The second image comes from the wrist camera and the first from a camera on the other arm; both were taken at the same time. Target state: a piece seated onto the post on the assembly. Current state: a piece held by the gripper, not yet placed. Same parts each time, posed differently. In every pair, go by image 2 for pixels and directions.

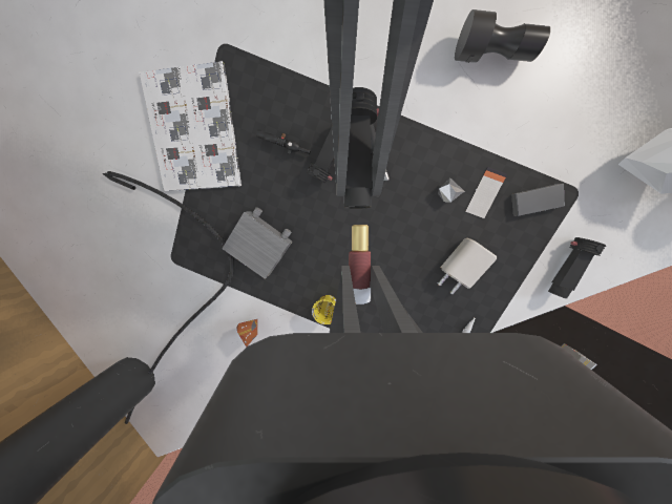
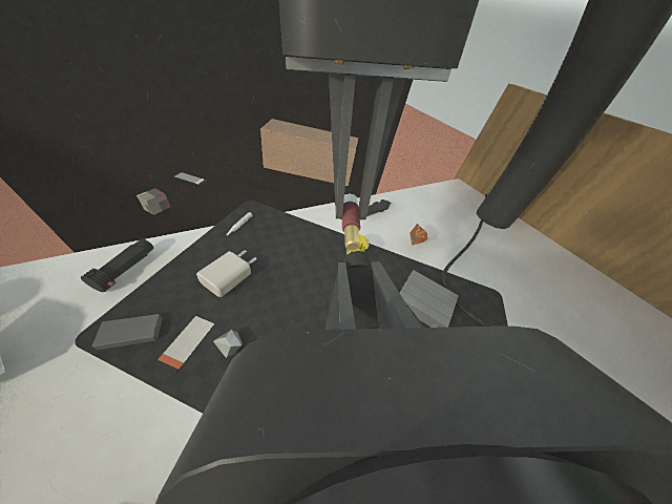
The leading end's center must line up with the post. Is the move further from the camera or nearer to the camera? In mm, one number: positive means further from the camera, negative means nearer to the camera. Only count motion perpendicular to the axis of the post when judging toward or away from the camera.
1.0
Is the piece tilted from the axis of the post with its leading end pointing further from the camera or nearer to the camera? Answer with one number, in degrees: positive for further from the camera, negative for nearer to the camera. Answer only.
-2
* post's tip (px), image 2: (352, 246)
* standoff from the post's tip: 11.2 mm

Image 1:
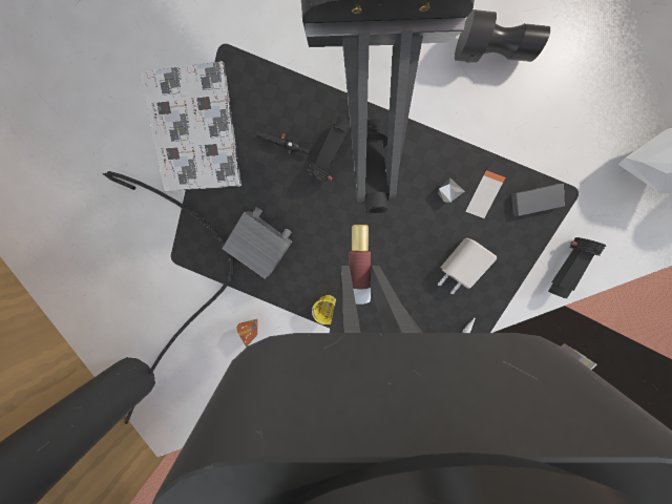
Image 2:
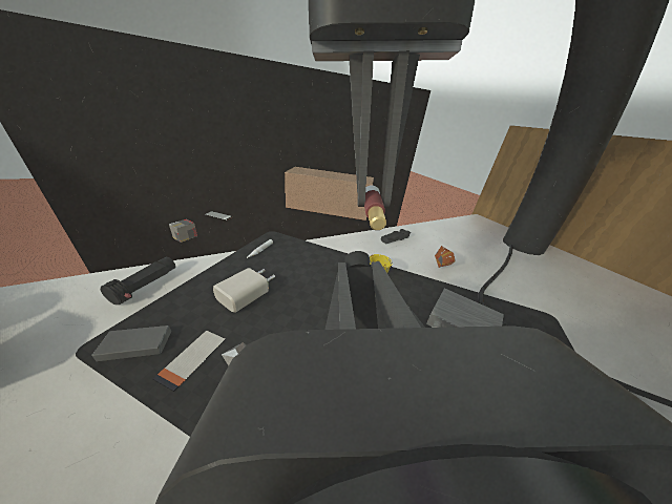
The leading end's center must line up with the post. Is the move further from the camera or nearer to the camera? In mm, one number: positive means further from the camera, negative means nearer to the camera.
-18.2
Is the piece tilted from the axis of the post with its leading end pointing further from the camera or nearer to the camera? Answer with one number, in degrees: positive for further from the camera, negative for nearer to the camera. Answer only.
-15
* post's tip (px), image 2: (378, 224)
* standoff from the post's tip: 10.7 mm

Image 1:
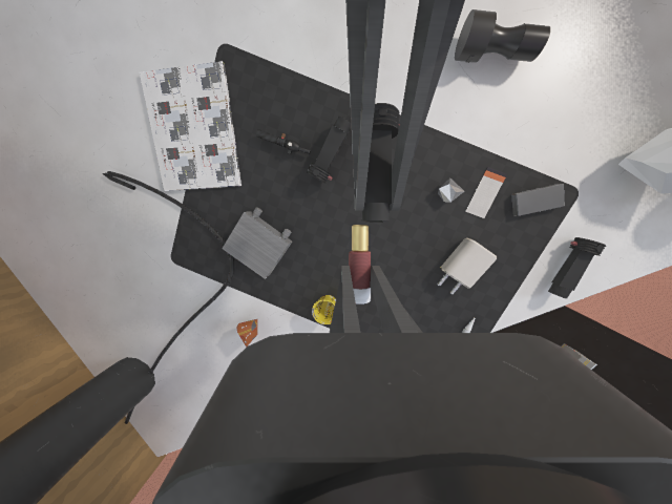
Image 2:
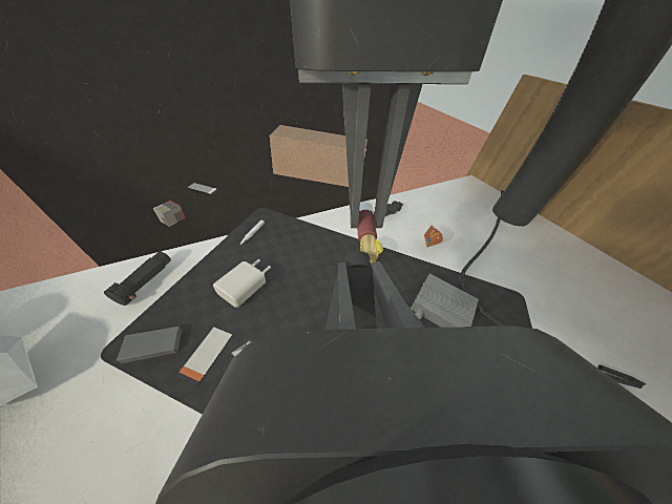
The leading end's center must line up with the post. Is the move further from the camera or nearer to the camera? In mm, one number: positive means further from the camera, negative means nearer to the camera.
3.8
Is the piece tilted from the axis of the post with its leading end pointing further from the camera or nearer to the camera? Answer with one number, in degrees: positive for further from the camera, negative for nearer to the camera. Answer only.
-1
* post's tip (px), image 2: (370, 257)
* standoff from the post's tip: 2.0 mm

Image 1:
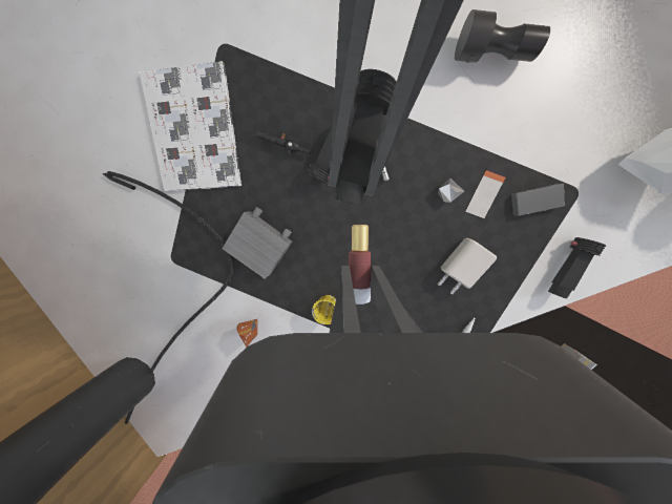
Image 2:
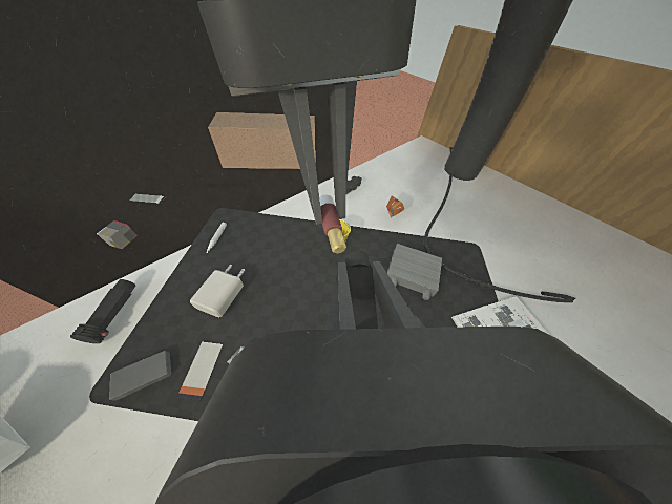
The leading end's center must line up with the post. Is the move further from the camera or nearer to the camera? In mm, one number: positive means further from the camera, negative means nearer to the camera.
5.9
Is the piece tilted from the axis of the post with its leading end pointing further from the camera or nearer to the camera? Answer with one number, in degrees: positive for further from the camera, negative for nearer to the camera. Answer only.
9
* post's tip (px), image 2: (339, 250)
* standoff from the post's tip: 14.0 mm

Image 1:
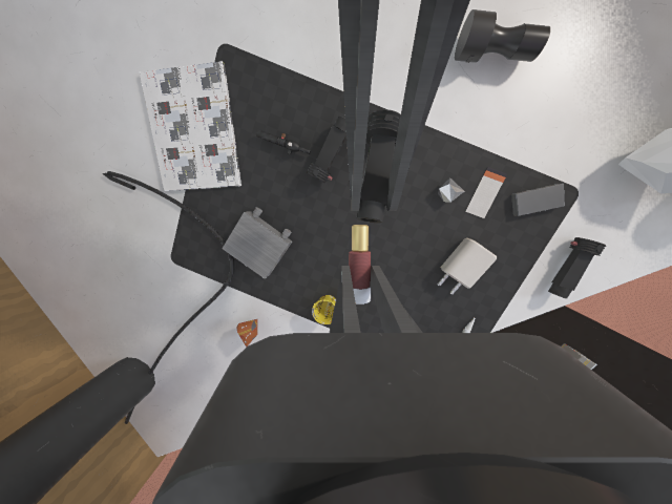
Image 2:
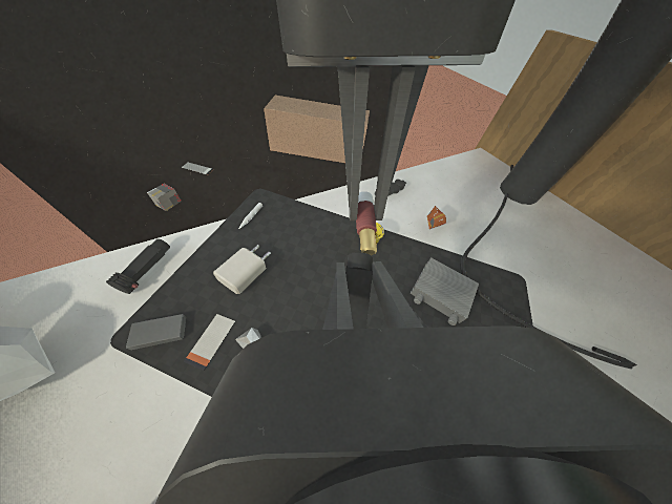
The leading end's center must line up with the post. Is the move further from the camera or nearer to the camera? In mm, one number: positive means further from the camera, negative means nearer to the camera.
-0.3
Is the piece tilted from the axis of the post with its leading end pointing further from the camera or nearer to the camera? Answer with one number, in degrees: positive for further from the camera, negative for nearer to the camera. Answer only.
-5
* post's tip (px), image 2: (369, 252)
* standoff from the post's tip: 2.8 mm

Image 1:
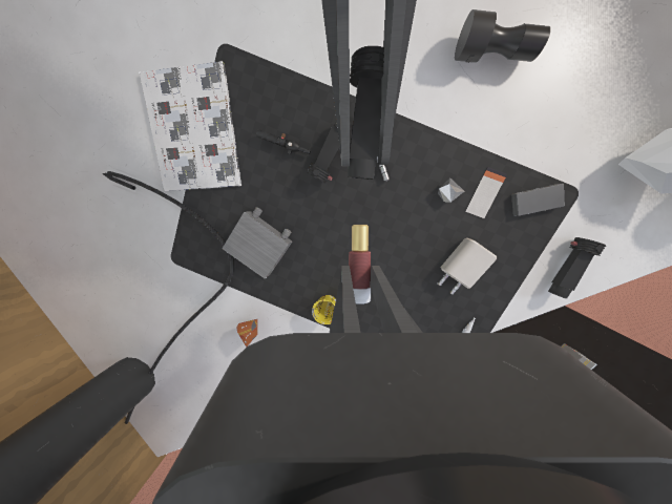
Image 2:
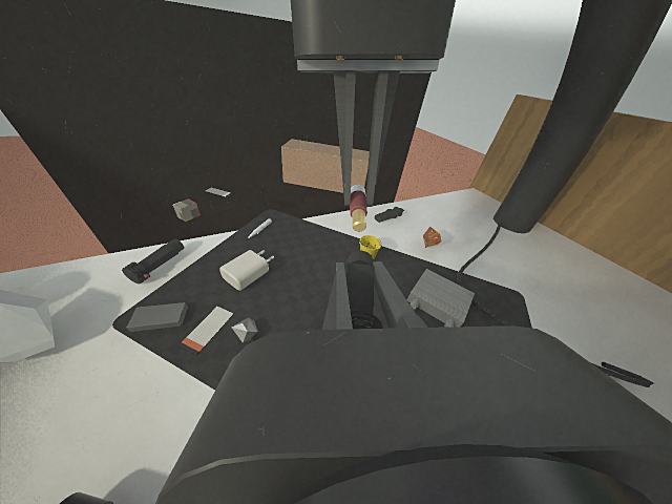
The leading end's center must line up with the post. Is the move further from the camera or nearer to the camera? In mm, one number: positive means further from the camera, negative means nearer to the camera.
-3.8
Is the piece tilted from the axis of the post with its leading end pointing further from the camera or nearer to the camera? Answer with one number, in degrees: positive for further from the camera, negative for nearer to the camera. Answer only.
10
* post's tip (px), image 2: (359, 227)
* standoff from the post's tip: 31.0 mm
